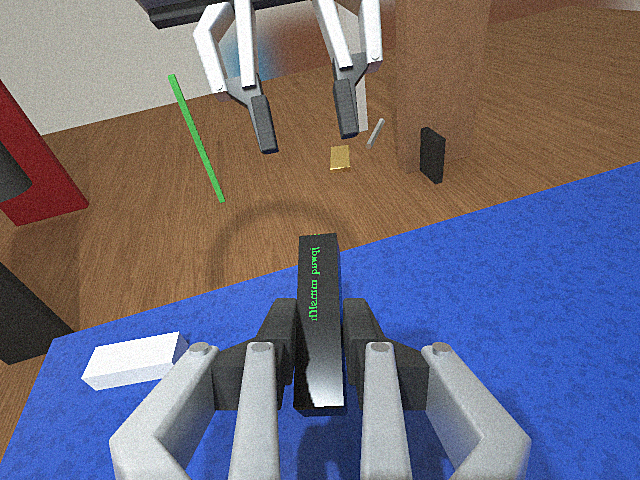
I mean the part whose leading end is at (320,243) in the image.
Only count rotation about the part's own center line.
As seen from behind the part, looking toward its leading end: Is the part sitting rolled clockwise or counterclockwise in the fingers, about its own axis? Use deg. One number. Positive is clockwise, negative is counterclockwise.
-8
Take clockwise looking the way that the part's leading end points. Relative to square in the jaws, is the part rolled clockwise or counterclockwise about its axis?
Counterclockwise
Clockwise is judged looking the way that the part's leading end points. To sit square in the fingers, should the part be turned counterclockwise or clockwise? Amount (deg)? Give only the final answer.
Clockwise, 8°
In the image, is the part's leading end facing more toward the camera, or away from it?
Away
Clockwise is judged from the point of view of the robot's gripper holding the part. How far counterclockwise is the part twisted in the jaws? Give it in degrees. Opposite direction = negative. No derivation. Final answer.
+8
